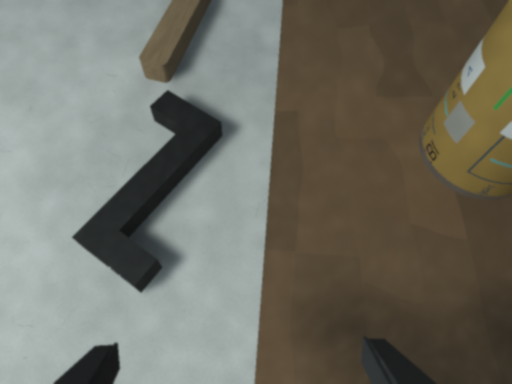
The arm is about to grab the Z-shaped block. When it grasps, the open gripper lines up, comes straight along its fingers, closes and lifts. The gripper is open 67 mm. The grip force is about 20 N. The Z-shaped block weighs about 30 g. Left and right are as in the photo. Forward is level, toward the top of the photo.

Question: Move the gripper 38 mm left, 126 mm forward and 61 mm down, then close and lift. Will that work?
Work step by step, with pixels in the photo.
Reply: Open fingertips: (120, 122) and (238, 122)
Their height above the table: 16 mm
Way in: clear.
The fingers overlap it by 1 mm from their tips.
They meet a corner or a slope.
That's too steep for friction to hold.
Answer: No.
